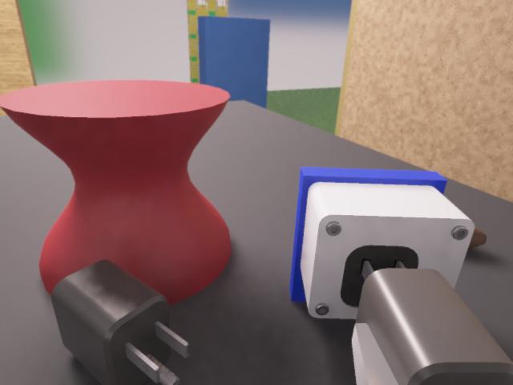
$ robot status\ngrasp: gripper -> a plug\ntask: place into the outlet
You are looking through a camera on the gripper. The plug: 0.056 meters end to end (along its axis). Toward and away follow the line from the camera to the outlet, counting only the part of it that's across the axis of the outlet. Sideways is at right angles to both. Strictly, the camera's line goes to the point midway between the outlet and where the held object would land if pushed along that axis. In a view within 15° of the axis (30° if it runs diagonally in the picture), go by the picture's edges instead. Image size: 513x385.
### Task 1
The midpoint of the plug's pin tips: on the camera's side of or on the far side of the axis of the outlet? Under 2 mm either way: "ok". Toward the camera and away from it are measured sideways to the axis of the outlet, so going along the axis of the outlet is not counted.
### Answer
ok

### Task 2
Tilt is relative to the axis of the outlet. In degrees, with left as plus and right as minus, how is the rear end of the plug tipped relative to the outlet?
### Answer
-2°

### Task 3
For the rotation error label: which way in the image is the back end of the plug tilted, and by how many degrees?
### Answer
Right, 2°

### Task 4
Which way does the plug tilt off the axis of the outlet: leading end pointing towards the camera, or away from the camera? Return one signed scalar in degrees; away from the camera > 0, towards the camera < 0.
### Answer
-1

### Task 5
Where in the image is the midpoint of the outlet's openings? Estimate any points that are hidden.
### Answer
(378, 278)

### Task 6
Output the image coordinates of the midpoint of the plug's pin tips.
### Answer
(378, 277)

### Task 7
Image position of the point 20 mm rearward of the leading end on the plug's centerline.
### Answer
(398, 314)

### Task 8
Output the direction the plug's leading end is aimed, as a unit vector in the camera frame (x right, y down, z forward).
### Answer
[-0.03, -0.42, 0.91]

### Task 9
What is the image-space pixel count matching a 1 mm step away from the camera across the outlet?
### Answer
2.0

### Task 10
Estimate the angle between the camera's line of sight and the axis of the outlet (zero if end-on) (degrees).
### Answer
42

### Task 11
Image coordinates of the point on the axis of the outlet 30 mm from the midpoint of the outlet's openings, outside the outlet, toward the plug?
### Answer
(407, 338)

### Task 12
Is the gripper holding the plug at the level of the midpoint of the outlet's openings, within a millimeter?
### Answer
yes

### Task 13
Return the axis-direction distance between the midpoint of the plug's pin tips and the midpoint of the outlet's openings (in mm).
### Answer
0

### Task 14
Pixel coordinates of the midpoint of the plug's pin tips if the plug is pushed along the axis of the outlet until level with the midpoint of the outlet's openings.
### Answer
(378, 276)

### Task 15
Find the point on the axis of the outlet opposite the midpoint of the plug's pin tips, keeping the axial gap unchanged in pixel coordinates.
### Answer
(378, 279)

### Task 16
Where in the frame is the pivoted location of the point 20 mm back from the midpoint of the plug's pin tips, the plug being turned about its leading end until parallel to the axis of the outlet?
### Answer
(396, 314)
